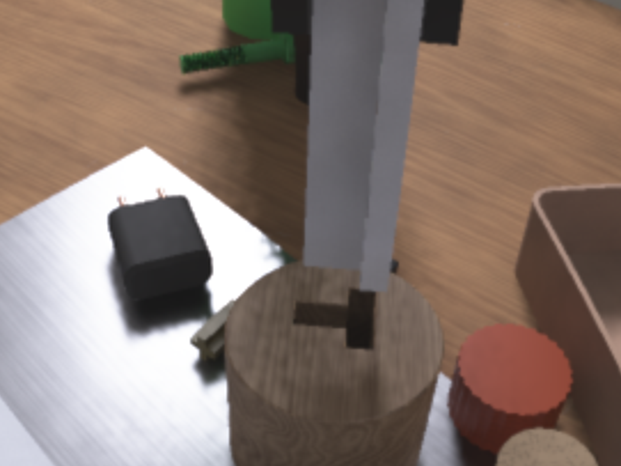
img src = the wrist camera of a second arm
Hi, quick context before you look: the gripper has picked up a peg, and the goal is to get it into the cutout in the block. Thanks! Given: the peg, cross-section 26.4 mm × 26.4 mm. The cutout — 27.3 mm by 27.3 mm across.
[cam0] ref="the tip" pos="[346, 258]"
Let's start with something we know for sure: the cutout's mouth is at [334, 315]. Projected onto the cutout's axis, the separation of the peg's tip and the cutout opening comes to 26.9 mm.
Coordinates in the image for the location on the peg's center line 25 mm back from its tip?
[351, 198]
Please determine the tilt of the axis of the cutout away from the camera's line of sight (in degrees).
43
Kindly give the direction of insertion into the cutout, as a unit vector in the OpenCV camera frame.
[0.02, 0.61, 0.79]
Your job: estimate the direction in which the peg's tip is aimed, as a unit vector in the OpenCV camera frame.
[0.02, 0.60, 0.80]
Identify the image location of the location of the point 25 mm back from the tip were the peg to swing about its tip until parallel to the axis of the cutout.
[351, 197]
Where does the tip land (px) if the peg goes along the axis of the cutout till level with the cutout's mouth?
[340, 316]
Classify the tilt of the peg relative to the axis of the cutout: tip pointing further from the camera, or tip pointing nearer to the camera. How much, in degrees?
1 degree further
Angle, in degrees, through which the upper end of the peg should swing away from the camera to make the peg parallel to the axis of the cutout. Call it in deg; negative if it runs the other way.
1
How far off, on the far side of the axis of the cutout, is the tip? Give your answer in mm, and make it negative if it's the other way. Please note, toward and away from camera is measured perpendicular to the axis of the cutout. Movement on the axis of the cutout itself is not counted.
0
